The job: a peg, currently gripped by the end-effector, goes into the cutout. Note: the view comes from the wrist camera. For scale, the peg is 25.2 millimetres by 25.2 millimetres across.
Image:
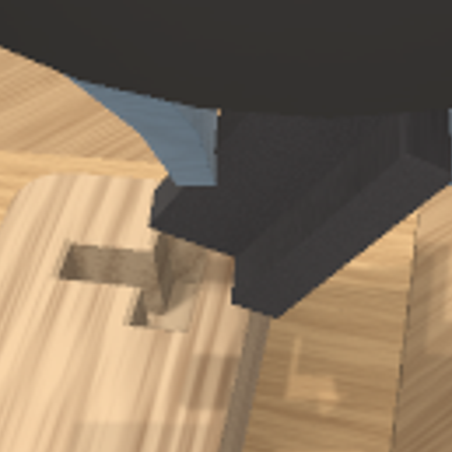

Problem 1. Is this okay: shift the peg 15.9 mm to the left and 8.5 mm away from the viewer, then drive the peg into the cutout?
Not yet. Swing the peg's top 28° to the left and 19° away from the viewer, pivoting on its tip. Roll it 8° clockwise, as seen from its top. Then make that move, and push it straight in.
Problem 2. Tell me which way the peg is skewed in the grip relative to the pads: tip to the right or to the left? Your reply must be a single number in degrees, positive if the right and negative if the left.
-32
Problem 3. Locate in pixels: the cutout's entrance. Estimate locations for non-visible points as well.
(130, 263)
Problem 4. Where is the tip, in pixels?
(216, 234)
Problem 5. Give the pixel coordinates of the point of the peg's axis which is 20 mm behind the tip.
(272, 178)
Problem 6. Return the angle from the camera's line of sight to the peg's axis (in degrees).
39
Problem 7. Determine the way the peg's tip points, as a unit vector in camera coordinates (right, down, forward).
[-0.52, 0.40, 0.75]
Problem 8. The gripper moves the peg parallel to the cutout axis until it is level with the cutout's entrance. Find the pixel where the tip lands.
(222, 283)
